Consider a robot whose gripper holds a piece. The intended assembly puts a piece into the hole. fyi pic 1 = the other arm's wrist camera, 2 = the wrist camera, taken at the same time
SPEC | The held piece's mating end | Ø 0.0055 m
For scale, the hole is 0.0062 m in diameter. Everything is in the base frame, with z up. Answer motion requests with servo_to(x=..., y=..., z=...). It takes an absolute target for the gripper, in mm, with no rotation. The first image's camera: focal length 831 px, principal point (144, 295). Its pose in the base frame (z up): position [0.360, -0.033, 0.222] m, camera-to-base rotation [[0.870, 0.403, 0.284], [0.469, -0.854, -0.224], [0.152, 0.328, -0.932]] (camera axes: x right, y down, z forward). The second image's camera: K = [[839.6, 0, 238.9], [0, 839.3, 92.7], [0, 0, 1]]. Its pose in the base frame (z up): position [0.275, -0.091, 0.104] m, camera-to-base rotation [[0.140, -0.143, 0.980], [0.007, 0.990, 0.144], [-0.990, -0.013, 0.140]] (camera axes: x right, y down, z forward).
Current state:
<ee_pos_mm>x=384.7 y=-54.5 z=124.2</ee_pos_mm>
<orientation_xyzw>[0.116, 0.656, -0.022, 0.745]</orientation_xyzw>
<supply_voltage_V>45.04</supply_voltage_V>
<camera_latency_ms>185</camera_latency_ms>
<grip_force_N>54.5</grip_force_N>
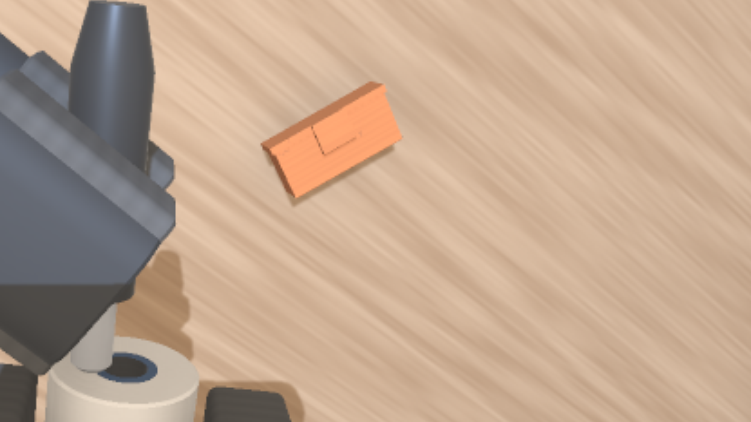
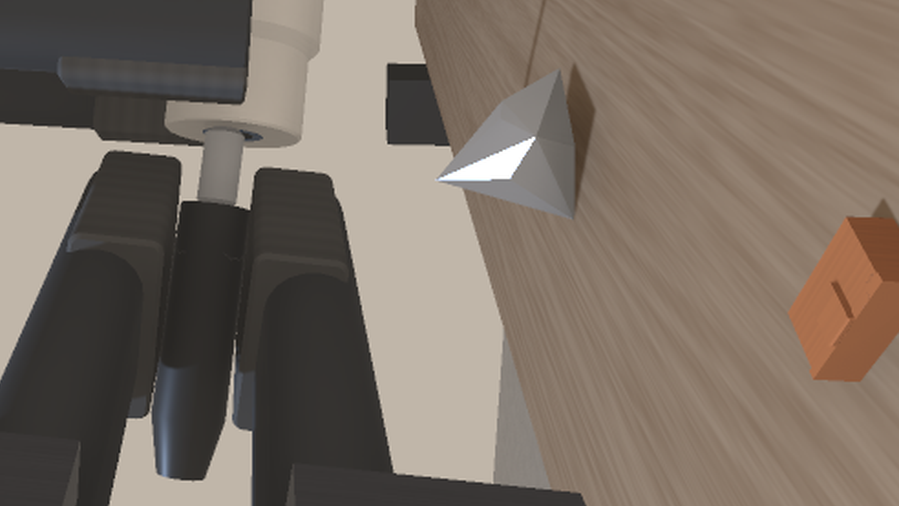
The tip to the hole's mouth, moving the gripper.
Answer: servo_to(x=389.0, y=-52.9, z=123.9)
